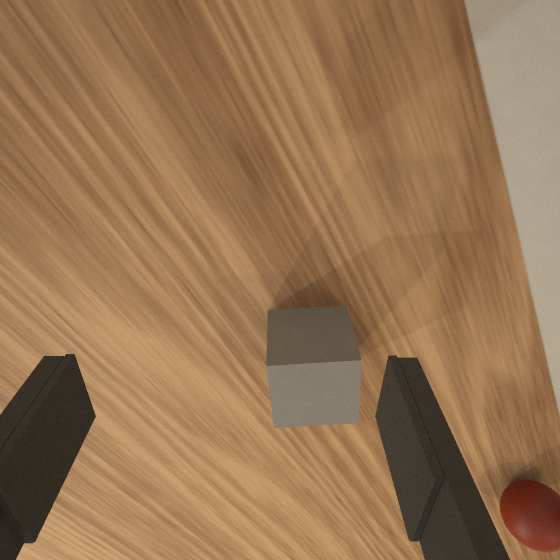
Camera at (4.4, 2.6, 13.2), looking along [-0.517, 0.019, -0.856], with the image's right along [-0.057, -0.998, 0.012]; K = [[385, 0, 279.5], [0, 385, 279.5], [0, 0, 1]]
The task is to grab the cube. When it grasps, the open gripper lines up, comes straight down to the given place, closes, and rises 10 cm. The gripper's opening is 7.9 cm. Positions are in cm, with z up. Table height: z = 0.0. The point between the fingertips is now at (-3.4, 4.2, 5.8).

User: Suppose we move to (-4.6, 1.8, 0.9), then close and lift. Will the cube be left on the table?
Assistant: No
